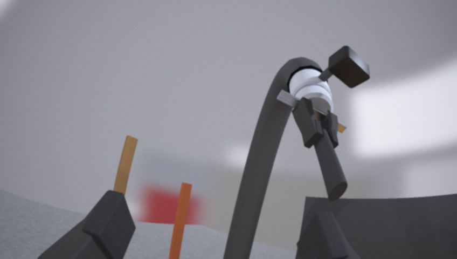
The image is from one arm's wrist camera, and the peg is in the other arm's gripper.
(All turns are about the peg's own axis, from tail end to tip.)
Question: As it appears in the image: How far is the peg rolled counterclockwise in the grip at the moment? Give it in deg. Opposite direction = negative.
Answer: 17
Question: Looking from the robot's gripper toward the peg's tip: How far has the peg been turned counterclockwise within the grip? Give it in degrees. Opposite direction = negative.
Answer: -17
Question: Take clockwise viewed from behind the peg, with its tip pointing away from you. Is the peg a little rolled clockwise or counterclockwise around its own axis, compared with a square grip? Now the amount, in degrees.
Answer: clockwise, 17 deg
